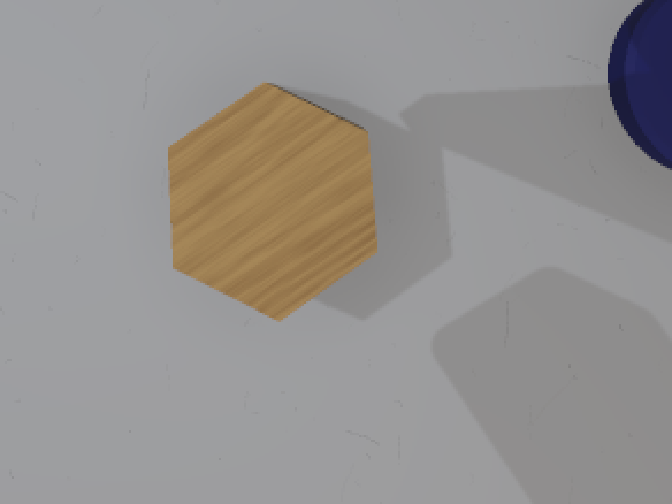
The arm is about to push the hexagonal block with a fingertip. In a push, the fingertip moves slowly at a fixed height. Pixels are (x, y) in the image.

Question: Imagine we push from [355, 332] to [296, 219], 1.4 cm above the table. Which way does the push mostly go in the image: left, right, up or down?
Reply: up

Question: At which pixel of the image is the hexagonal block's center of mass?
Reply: [276, 191]

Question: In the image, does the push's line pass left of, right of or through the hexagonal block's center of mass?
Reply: Through it

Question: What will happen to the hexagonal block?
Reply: It slides along with almost no turn.
